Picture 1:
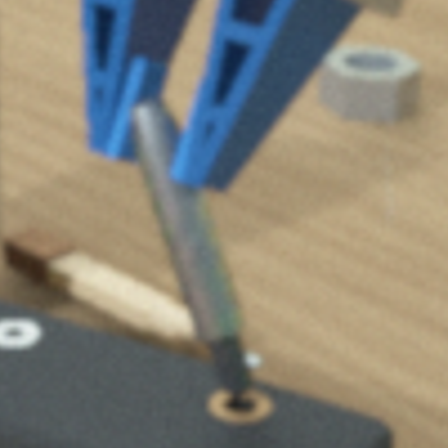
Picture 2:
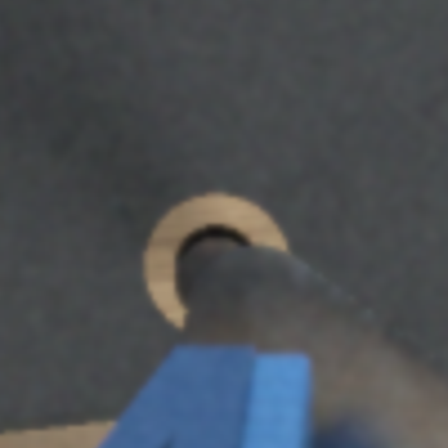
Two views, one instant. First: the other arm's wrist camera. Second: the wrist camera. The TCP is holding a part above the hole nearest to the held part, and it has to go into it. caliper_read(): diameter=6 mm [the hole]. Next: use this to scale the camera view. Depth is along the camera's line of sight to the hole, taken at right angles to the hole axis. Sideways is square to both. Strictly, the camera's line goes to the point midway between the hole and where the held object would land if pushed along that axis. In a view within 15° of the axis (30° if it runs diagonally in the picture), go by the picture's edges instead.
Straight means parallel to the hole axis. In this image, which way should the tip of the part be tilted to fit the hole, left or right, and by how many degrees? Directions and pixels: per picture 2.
Right, 17.2 degrees

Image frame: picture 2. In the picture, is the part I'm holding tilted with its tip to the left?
Yes

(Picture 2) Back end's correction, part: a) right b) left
b

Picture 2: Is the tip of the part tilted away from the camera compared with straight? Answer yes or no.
yes

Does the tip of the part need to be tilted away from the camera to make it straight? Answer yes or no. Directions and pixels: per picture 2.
no
